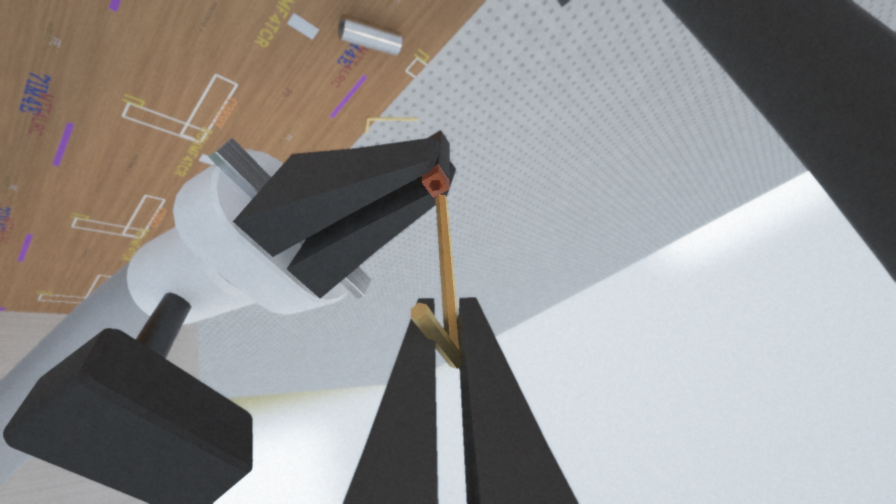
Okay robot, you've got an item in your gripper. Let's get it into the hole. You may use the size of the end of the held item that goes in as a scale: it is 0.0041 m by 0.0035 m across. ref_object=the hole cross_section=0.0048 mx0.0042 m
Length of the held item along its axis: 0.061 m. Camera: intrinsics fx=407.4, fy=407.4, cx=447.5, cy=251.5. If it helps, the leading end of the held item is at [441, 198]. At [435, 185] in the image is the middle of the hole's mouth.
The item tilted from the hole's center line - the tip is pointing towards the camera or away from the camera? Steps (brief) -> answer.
If it were straight, the item would be seen about 31° from end-on
It's seen about 39° from end-on
Its back end leans 39 - 31 = 8° away from the camera, so its tip points towards the camera
Final answer: towards
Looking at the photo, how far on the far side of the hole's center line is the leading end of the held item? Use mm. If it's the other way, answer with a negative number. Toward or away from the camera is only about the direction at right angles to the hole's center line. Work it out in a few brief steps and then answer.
Tip at [441, 198], hole at [435, 185]
Gap along the axis ≈ 4.0 mm
Pushed straight in, it lands at [441, 192]
Its miss has a component of 6.7 px away from the camera
Scale that way ≈ 2.57 px/mm
Offset = 6.7 / 2.57 = 2.6 mm
Final answer: +2.6
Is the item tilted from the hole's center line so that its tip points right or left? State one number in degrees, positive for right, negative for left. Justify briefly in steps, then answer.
Tip at [441, 198]
50 mm back along its center line: [451, 324]
If it were straight, that would be at [436, 307]
The difference has a component of 16.6 px right
At about 4.07 px/mm, that's 16.6 / 4.07 = 4.1 mm
Its back end leans asin(4.1 / 50) = 5° that way, so its tip points left
Final answer: -5
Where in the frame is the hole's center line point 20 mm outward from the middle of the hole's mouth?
[433, 218]
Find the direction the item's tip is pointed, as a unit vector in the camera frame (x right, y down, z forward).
[-0.06, -0.72, 0.69]
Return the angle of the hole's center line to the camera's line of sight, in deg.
29 deg
